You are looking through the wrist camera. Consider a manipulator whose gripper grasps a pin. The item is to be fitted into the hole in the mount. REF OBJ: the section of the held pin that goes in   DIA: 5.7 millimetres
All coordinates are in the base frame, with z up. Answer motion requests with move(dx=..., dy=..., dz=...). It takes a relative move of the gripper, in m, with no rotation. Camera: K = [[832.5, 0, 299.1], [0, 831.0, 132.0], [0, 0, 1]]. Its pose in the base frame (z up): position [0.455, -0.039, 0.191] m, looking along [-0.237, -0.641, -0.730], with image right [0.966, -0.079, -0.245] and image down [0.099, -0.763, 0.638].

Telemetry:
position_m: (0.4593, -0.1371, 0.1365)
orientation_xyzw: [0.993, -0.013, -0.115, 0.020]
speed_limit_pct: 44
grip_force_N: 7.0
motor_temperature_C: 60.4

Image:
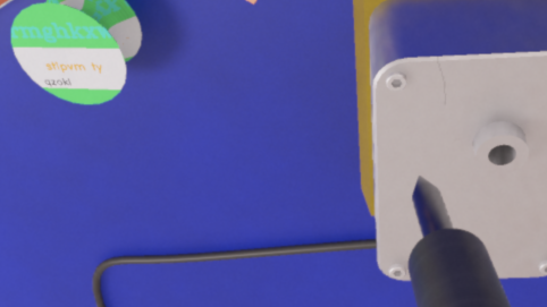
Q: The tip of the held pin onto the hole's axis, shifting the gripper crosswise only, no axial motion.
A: move(dx=0.0213, dy=-0.0189, dz=-0.0047)
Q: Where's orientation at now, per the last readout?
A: [0.993, -0.013, -0.115, 0.020]
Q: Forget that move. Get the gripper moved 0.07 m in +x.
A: move(dx=0.0700, dy=0.0000, dz=0.0000)
